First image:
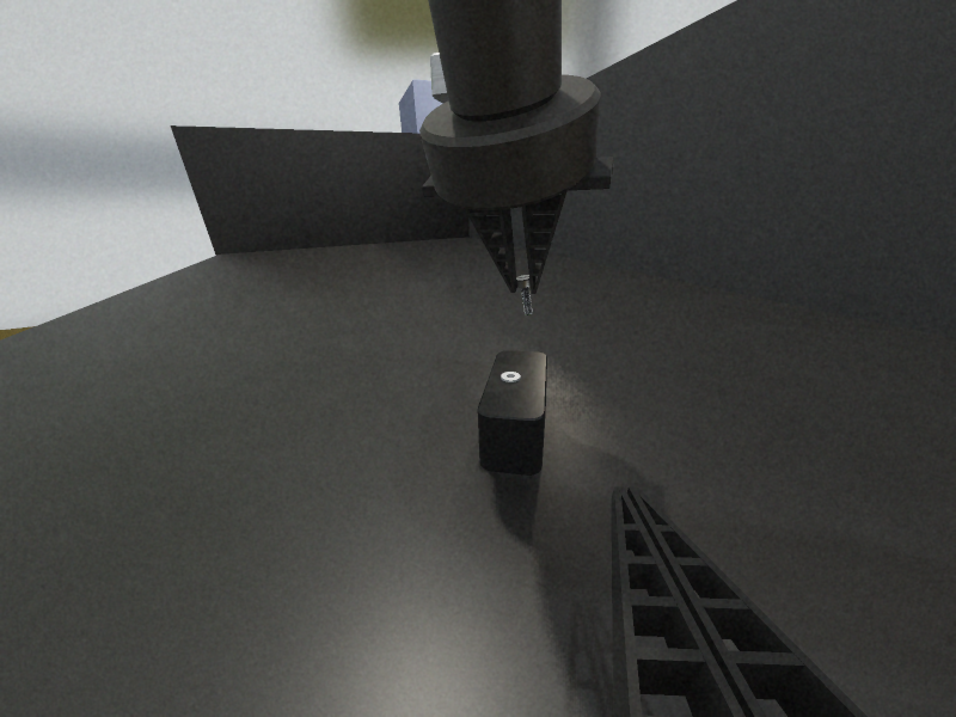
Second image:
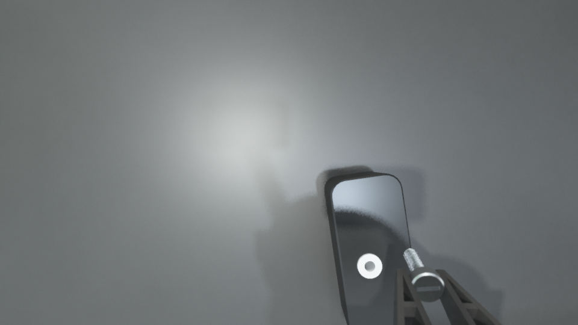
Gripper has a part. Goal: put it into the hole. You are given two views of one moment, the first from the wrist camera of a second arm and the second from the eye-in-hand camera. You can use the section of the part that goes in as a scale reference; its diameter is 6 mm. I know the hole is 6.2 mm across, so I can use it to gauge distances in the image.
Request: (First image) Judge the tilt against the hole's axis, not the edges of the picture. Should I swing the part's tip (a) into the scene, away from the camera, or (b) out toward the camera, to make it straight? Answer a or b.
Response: b
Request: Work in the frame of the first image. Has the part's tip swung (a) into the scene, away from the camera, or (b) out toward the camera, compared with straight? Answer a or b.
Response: a
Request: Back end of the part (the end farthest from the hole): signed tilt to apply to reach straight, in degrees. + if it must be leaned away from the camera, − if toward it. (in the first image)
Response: 7.0°
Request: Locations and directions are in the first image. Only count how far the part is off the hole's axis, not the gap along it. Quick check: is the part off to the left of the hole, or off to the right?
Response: It's off to the right.
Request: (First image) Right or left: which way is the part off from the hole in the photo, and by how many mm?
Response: Right, 12.0 mm
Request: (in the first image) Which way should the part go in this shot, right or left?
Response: It should go left.
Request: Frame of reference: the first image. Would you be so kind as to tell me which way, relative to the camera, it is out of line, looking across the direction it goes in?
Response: Away from the camera
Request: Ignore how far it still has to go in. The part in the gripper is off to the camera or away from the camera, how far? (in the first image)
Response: Away from the camera, 17.4 mm.
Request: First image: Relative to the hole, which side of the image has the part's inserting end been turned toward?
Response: Right
